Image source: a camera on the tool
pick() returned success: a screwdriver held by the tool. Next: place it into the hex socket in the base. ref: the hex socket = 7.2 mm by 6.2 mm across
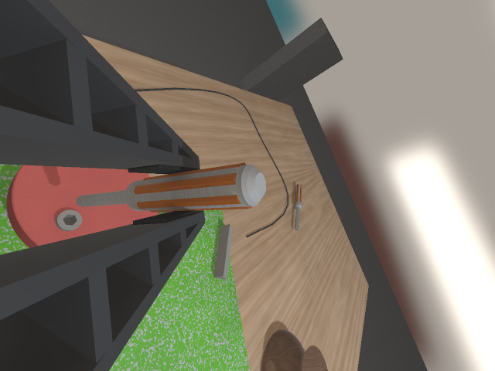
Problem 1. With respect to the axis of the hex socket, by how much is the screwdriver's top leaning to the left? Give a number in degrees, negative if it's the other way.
-11

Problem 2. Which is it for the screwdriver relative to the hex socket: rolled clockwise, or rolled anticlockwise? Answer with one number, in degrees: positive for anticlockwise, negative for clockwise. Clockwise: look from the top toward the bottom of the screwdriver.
-11

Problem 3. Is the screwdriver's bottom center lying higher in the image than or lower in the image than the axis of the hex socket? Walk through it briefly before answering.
Bottom at (81, 201), hex socket at (70, 219)
Gap along the axis ≈ 19.6 mm
Pushed straight in, it lands at (68, 211)
Its miss has a component of 7.7 px toward the top of the picture
Scale that way ≈ 1.7 px/mm
Offset = 7.7 / 1.7 = 4.5 mm
Answer: Higher

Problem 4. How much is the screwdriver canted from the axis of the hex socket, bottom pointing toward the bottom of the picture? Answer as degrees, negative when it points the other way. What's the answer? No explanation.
-12
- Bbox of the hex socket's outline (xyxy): [63, 214, 77, 225]
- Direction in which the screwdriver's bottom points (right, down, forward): [-0.86, 0.08, 0.51]
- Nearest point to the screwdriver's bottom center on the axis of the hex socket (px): (83, 210)
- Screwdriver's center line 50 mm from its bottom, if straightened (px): (126, 165)
